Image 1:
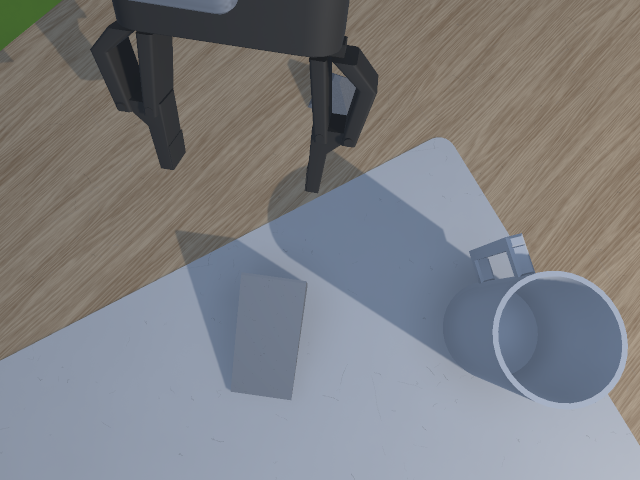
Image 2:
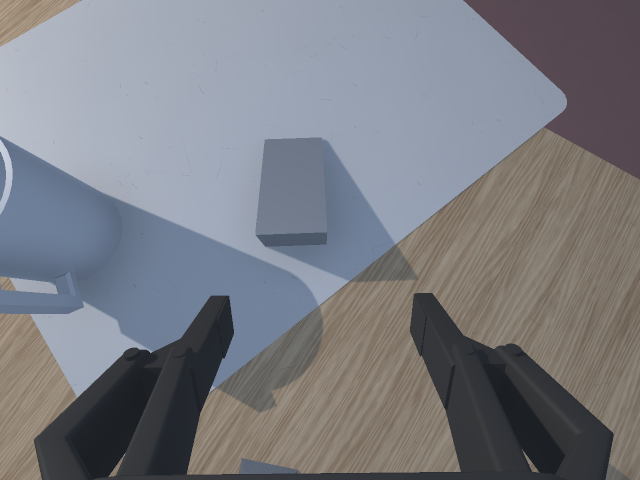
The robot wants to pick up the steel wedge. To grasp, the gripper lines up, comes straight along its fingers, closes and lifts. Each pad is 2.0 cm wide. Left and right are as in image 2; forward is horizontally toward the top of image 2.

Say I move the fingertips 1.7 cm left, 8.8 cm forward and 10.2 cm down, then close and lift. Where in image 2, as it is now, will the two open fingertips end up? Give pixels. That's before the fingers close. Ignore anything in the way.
(251, 202) and (350, 201)

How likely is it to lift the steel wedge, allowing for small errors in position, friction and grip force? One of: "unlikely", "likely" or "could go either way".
likely
